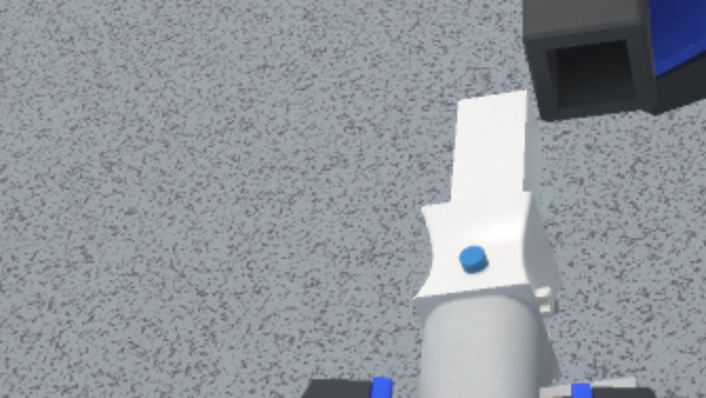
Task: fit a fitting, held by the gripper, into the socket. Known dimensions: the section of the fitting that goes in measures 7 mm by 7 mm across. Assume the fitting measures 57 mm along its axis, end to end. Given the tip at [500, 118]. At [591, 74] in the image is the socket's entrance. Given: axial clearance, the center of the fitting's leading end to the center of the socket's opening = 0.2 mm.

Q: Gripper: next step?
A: Turn the fitting 3° clockwise, as seen from its back end. Shift the fitting 9.1 mm right and 5.6 mm to the near side. Then guide it straight in.
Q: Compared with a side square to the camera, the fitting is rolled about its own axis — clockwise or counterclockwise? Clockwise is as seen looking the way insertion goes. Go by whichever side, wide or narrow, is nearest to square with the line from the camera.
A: Counterclockwise
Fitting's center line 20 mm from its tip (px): [493, 266]
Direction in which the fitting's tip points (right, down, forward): [0.05, -0.70, 0.71]
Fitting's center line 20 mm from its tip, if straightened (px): [498, 265]
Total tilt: 1°
